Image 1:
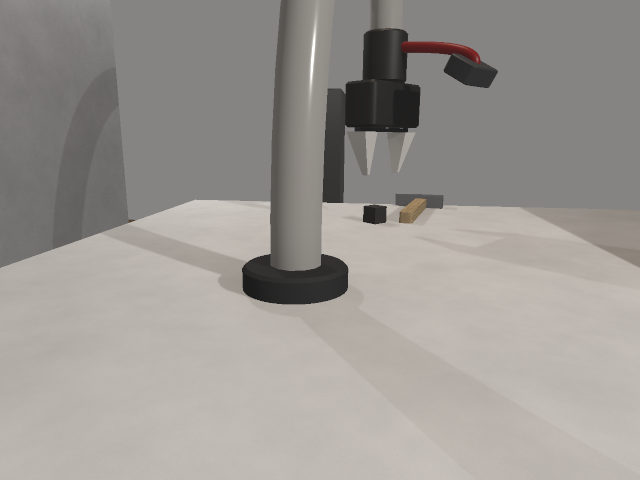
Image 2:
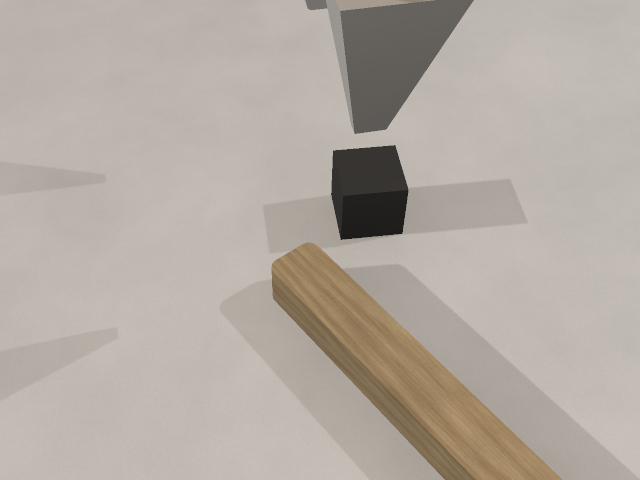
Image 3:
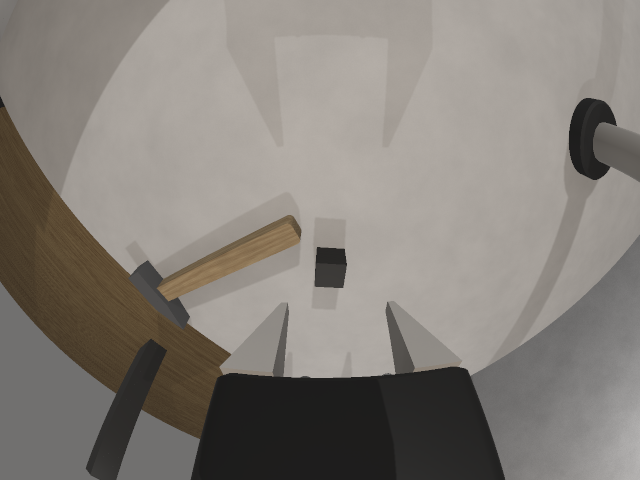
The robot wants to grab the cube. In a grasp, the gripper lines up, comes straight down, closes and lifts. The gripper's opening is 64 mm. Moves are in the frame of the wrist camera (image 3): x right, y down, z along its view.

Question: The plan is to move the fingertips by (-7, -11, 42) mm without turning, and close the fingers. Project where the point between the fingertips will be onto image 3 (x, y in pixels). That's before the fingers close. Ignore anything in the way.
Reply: (326, 280)

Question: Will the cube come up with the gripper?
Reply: No.

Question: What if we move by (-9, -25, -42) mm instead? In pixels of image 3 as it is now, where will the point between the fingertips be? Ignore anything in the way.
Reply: (324, 278)

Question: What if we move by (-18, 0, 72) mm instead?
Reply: (313, 287)

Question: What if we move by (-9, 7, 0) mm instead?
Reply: (323, 318)

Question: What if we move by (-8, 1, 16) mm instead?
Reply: (324, 303)

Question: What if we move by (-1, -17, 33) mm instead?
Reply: (333, 274)

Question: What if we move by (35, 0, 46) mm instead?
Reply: (376, 292)

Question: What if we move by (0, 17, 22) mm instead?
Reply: (335, 320)

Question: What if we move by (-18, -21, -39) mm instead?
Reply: (307, 286)
